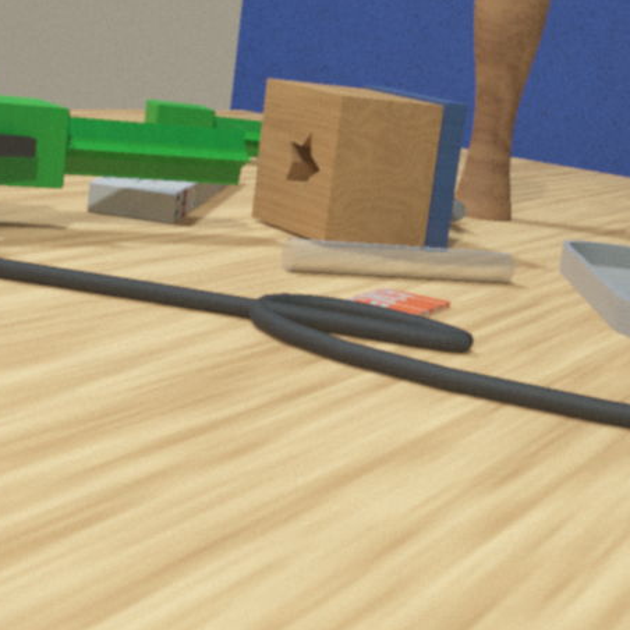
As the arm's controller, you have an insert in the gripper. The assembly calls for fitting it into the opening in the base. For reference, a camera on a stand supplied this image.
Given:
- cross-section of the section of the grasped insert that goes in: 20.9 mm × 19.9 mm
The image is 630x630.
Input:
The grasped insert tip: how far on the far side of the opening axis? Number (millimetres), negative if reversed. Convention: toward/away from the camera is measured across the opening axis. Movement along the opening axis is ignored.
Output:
0
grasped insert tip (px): (237, 156)
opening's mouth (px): (302, 164)
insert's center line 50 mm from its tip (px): (115, 147)
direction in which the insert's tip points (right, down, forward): [0.80, -0.01, 0.60]
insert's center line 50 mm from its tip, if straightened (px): (115, 147)
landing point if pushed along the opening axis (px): (302, 161)
